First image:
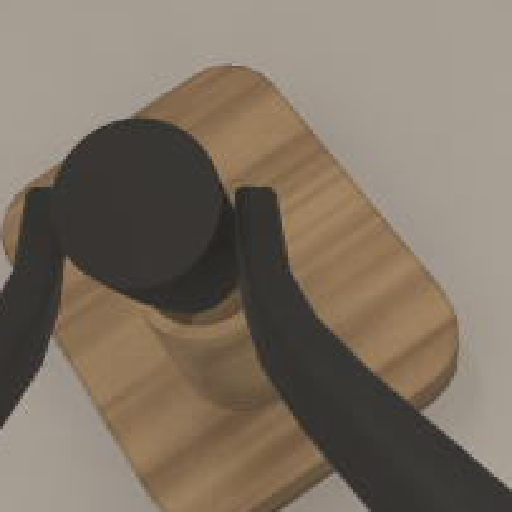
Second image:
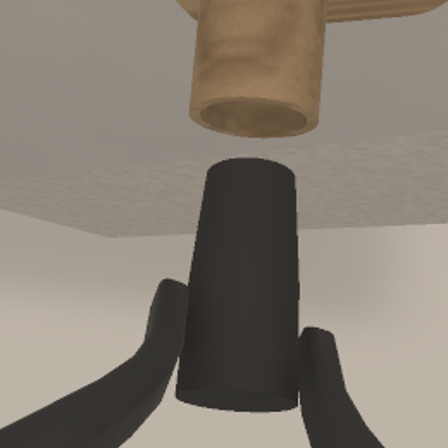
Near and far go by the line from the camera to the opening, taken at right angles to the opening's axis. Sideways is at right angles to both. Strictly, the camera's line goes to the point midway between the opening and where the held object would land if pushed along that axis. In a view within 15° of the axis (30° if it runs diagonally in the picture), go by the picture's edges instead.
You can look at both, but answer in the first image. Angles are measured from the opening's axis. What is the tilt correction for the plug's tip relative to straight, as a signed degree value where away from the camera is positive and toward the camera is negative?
-11°
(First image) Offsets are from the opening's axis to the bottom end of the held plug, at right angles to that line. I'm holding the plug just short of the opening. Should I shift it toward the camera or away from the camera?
I should shift it away from the camera.
